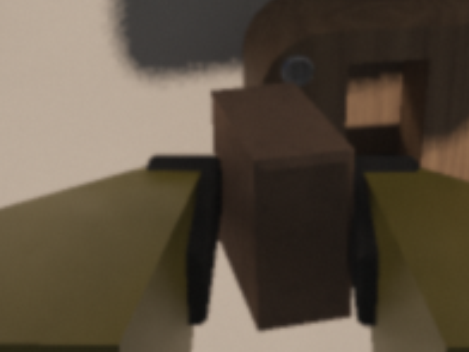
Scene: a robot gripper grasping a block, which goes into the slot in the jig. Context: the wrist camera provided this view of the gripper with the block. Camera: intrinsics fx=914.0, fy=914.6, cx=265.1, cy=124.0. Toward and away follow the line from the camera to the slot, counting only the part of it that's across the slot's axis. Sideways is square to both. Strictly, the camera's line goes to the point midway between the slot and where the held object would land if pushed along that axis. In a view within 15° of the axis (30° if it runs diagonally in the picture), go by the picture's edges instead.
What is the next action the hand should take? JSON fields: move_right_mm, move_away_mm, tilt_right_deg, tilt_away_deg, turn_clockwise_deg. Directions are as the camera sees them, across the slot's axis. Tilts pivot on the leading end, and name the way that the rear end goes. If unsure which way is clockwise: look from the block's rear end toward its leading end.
{"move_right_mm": 19.1, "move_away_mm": 10.3, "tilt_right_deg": -7, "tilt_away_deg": 3, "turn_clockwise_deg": 0}
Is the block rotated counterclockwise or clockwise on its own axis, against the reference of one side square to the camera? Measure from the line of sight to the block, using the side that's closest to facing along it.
clockwise
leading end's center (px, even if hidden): (253, 158)
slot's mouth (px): (385, 129)
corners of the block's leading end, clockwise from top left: (216, 94), (285, 87), (286, 217), (222, 226)
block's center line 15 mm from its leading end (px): (280, 203)
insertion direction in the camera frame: [-0.15, -0.44, 0.89]
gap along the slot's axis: 10 mm
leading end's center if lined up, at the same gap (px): (404, 161)
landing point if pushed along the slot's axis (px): (243, 125)
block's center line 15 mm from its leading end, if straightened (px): (269, 216)
